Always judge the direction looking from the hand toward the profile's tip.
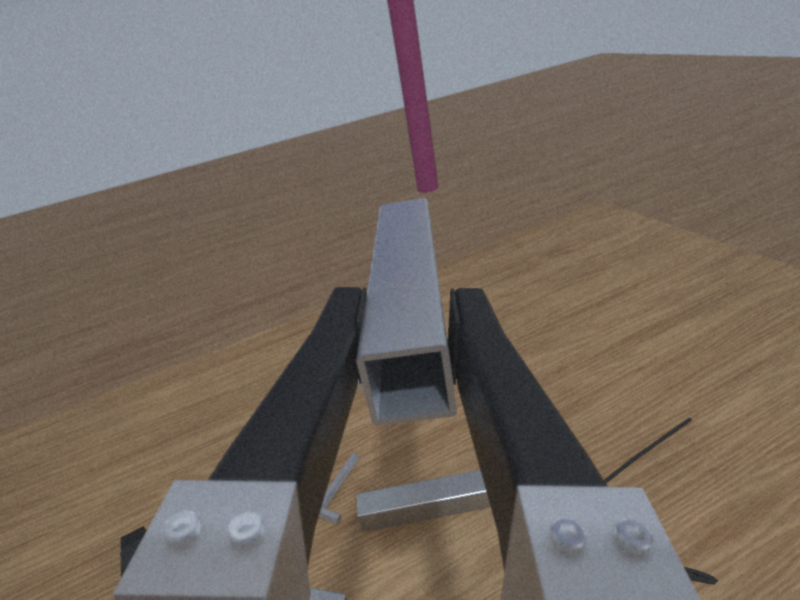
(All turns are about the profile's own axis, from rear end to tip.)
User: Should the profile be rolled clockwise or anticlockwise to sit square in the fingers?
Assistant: clockwise

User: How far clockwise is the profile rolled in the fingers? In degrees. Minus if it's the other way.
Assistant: -10
